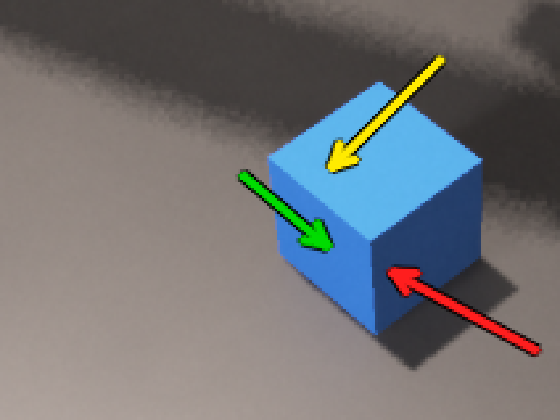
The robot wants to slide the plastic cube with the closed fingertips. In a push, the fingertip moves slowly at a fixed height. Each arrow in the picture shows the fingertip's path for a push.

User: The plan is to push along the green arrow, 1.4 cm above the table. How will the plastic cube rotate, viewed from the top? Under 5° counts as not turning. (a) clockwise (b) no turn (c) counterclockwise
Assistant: c
